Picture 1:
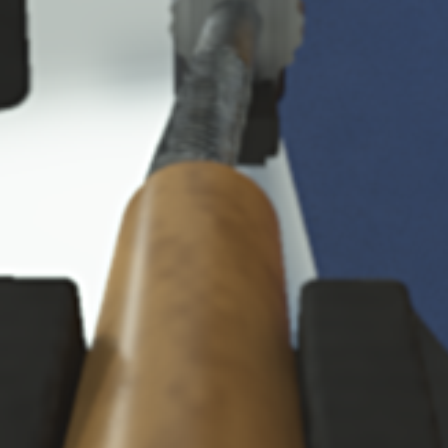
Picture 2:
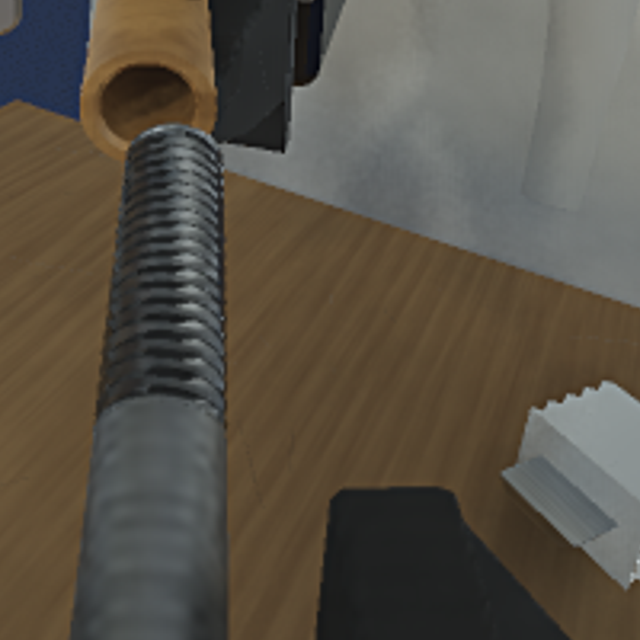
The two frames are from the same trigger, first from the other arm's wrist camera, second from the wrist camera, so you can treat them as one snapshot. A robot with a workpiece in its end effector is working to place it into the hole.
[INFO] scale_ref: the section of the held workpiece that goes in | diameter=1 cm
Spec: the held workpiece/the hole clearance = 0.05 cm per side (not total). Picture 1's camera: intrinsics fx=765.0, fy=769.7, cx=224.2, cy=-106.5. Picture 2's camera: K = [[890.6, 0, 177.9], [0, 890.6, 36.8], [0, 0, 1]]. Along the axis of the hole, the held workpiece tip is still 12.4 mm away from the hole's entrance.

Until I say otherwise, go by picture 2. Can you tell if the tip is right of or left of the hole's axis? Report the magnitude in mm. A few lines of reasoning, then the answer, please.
Tip at (174, 158), hole at (148, 110)
Gap along the axis ≈ 12.4 mm
Pushed straight in, it lands at (174, 93)
Its miss has a component of 25.8 px right
Scale that way ≈ 8.85 px/mm
Offset = 25.8 / 8.85 = 2.9 mm
=> 2.9 mm right
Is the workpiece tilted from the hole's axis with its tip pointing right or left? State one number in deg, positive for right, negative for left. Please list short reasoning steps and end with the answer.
Tip at (174, 158)
30 mm back along its center line: (159, 440)
If it were straight, that would be at (175, 409)
The difference has a component of 14.7 px left
At about 13.99 px/mm, that's 14.7 / 13.99 = 1.1 mm
Its rear end leans asin(1.1 / 30) = 2° that way, so its tip points right
=> 2
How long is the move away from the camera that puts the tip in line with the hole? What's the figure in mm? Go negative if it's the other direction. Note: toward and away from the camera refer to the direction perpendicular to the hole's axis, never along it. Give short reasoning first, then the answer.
Picture 2: tip at (174, 158), hole at (148, 110)
Picture 1: tip at (184, 193), hole at (199, 237)
Let g be the gap along the axis, d the offset away from picture 2's camera, and s the offset to the right in picture 2
s ≈ 2.9 mm
In picture 2 it looks 4.7 mm out along the axis: 0.54 g + 0.84 d - 0.02 s = 4.7
In picture 1 it looks -2.0 mm across the axis (right is positive): 1.0 d + 0.09 s = -2.0
Solving: g = 12.3 mm, d = -2.3 mm
=> 2.3
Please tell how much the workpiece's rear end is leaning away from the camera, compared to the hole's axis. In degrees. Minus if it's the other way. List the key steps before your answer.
Tip at (174, 158)
30 mm back along its center line: (159, 440)
If it were straight, that would be at (175, 409)
The difference has a component of 34.7 px away from the camera
At about 9.52 px/mm, that's 34.7 / 9.52 = 3.6 mm
Its rear end leans asin(3.6 / 30) = 7° that way, so its tip points toward the camera
=> 7
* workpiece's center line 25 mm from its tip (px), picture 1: (215, 90)
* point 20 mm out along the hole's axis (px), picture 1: (206, 135)
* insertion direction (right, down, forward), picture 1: [-0.01, 0.17, -0.98]
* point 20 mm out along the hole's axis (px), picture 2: (143, 225)
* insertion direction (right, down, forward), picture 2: [-0.01, -0.47, 0.88]
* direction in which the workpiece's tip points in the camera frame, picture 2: [0.03, -0.57, 0.82]
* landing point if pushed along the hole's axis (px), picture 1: (176, 265)
